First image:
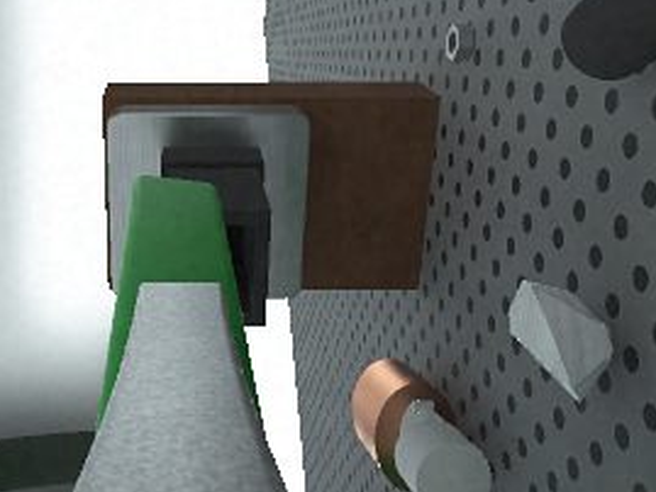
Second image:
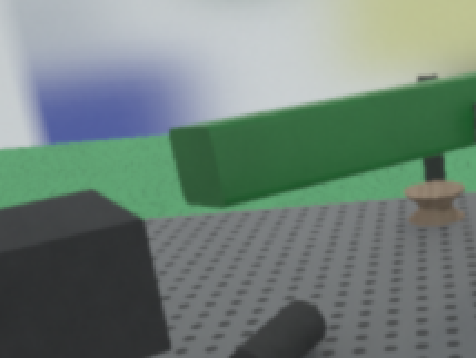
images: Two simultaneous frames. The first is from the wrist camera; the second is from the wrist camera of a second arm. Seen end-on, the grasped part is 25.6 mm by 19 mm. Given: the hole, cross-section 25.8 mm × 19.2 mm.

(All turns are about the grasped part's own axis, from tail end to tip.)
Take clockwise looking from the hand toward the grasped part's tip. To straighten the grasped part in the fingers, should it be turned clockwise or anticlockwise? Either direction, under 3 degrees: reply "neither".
Anticlockwise
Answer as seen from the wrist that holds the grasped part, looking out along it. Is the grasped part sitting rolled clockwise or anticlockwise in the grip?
Clockwise
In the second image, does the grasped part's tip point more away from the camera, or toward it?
Toward
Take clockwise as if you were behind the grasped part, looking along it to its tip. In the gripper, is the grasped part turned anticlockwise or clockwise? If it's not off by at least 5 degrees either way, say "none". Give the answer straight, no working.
Clockwise
